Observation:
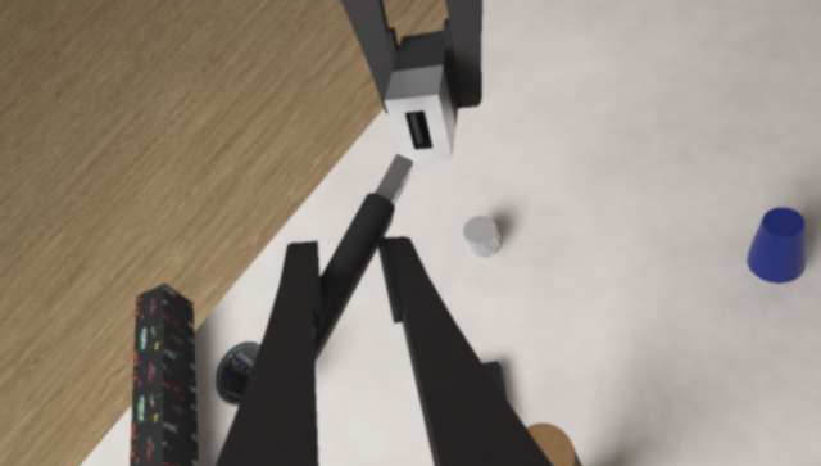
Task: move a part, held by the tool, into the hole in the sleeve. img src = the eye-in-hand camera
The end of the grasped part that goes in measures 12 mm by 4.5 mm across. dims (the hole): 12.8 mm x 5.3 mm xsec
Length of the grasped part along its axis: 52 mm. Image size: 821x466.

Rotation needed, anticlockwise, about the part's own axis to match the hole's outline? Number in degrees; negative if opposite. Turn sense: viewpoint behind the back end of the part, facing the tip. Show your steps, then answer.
Across its tip, its midline runs from (394, 163) to (411, 171)
Matched to the hole, that would run from (395, 165) to (410, 169)
So it's rolled about 25° clockwise
=> 25

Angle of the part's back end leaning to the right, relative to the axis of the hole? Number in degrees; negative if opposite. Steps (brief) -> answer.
Tip at (402, 167)
30 mm back along its center line: (344, 272)
If it were straight, that would be at (383, 262)
The difference has a component of 38.1 px to the left
At about 4.58 px/mm, that's 38.1 / 4.58 = 8.3 mm
Its back end leans asin(8.3 / 30) = 16° that way, so its tip points to the right
=> -16

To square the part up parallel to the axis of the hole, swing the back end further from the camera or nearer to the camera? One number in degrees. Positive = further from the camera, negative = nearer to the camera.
-22

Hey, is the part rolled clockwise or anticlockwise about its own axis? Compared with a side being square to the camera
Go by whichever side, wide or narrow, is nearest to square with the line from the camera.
Anticlockwise

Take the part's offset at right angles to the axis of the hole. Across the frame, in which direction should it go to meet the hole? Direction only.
right

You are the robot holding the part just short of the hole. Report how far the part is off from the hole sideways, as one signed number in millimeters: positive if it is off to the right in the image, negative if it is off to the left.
-2.2 mm

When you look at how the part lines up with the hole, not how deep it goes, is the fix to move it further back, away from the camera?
Yes

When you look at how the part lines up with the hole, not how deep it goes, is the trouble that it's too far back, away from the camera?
No

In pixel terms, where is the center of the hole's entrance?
(419, 130)

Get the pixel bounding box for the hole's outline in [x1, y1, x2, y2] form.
[404, 110, 433, 150]

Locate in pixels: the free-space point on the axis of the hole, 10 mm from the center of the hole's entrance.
(414, 156)

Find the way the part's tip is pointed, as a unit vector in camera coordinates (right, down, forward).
[0.49, -0.82, 0.31]

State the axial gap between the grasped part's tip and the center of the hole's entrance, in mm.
16.0 mm

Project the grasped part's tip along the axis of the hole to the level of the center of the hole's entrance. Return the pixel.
(411, 125)
